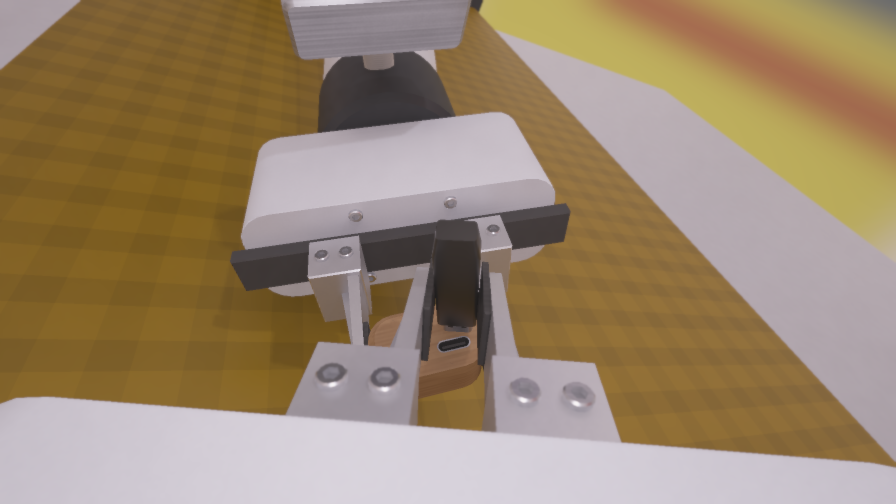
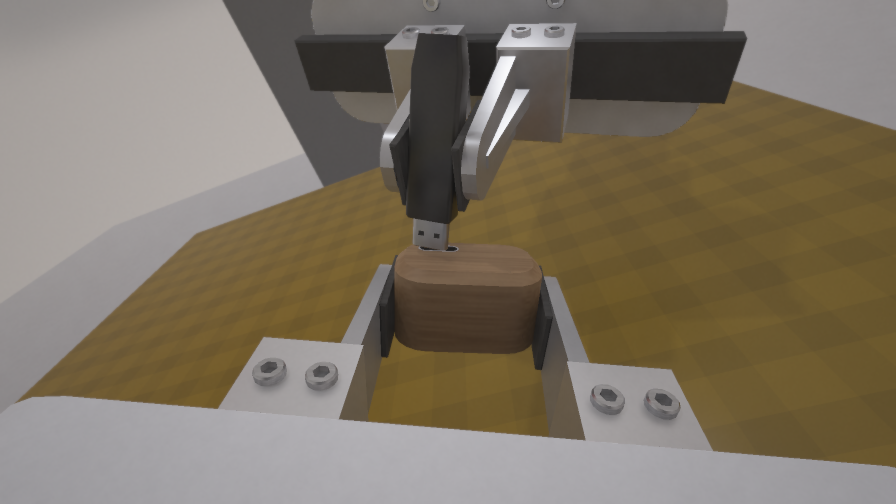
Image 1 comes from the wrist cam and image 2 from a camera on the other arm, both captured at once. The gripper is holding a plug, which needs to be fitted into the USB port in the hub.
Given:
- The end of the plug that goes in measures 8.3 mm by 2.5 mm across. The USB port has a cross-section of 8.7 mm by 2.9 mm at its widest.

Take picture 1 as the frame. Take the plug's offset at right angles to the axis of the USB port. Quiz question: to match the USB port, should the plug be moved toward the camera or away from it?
Toward it

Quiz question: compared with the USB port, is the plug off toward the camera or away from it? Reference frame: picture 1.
Away from it

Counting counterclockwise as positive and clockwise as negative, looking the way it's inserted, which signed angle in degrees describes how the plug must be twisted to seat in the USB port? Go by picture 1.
19°

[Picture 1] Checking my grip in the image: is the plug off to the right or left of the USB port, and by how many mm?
Right, 0.8 mm

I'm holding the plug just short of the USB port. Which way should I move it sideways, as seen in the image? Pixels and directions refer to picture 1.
Left.

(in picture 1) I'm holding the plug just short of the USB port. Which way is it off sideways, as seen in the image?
Right.
